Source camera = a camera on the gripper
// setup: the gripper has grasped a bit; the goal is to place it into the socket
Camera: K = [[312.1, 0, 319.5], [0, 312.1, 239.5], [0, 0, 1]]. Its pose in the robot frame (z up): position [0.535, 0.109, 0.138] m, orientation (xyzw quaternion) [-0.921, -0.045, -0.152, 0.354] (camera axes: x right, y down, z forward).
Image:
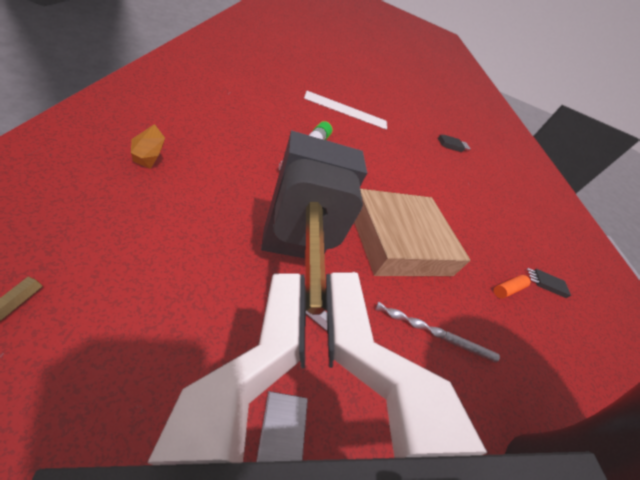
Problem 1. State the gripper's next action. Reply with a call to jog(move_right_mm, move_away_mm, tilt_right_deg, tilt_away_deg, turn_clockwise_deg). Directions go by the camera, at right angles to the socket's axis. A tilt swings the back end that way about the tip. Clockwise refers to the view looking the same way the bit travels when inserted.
jog(2.0, 3.8, 0, 0, 18)

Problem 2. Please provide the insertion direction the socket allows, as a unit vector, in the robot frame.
[0.00, 1.00, 0.00]

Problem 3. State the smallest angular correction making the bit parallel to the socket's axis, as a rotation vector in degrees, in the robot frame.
[0, 0, 0]

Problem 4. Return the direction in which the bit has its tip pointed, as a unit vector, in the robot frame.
[0.00, 1.00, 0.00]

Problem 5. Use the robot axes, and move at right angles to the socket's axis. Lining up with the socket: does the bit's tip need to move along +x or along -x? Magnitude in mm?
3.1 mm +x
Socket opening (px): (318, 212)
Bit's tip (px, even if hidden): (314, 206)
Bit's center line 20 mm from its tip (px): (314, 241)
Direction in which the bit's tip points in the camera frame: [-0.03, -0.74, 0.67]
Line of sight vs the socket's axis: 43 degrees

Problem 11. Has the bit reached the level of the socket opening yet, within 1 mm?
Yes
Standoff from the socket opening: 0.2 mm
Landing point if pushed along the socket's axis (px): (314, 206)
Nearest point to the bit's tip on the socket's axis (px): (318, 213)
